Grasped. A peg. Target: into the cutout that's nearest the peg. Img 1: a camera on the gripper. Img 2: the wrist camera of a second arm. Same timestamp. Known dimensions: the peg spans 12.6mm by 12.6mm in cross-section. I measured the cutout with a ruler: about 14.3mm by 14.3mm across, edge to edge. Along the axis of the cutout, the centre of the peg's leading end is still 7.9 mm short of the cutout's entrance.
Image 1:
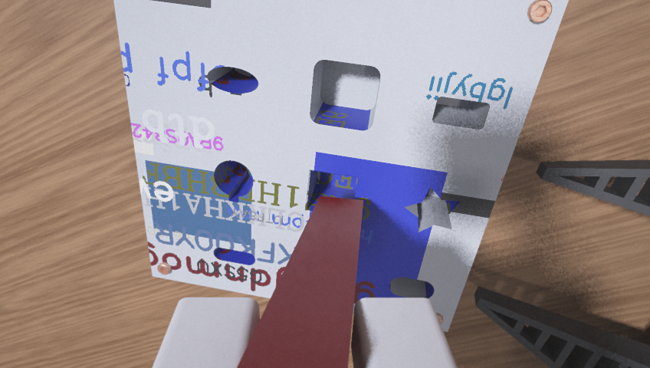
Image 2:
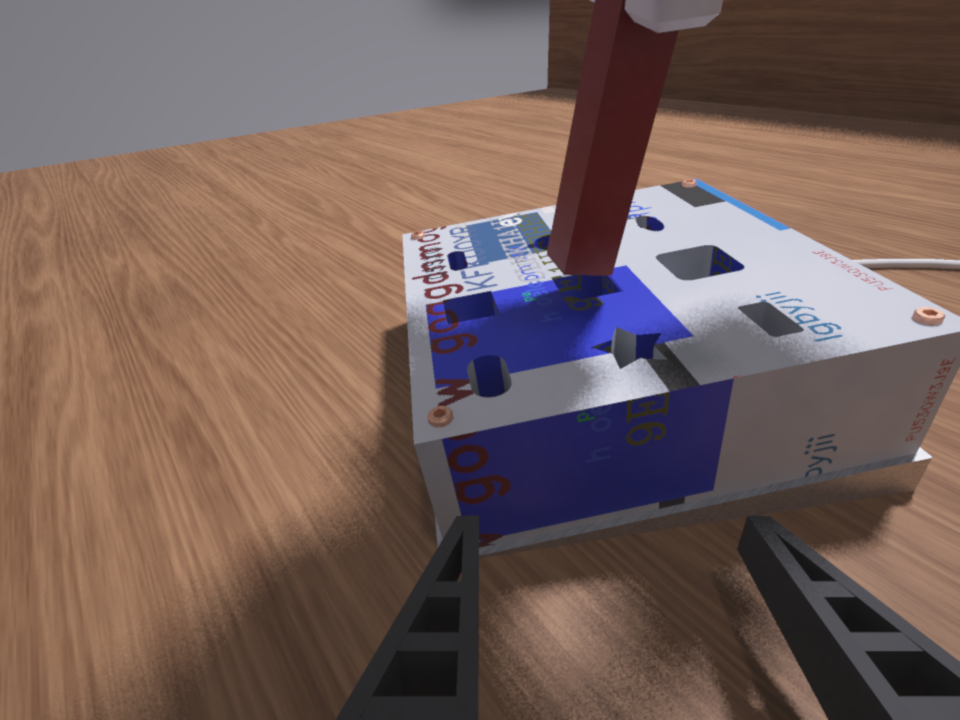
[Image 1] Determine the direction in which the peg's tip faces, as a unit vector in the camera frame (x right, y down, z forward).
[0.12, -0.25, 0.96]
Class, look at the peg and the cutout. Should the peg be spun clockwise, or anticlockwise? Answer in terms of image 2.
clockwise
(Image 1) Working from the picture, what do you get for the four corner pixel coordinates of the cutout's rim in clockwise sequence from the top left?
[310, 170], [357, 178], [351, 218], [306, 210]
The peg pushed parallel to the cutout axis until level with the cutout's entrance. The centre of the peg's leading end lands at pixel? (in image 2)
[579, 292]
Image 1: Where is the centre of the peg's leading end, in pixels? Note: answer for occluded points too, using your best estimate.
[339, 218]
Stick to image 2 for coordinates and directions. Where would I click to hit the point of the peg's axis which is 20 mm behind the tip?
[597, 182]
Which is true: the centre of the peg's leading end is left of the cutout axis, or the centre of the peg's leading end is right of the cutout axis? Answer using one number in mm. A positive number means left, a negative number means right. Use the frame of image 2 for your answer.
2
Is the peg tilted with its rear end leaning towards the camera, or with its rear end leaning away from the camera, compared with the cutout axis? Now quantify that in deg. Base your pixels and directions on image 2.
4° away
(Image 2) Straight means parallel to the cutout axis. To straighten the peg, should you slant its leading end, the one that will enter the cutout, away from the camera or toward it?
away
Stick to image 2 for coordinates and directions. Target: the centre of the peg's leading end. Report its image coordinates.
[578, 264]
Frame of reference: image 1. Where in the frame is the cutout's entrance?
[331, 195]
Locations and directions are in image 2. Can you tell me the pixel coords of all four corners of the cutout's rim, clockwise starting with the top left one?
[551, 277], [602, 267], [621, 290], [566, 301]
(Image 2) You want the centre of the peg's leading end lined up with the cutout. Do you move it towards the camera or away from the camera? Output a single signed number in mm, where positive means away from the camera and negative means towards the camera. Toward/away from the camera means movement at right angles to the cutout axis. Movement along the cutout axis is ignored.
5
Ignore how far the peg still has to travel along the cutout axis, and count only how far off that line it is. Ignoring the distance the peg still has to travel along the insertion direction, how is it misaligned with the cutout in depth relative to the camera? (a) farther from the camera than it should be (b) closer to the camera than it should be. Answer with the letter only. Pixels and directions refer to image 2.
b
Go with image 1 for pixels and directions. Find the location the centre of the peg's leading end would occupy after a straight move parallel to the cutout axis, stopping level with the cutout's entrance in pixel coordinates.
[342, 204]
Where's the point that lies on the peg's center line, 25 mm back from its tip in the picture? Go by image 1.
[331, 252]
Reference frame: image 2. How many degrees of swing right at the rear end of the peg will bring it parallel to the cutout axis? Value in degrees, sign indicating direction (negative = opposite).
-14
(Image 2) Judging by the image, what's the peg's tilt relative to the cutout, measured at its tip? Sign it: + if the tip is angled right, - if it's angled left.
-14°
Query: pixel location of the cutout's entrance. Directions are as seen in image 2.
[585, 284]
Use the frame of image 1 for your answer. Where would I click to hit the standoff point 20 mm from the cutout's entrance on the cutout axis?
[321, 232]
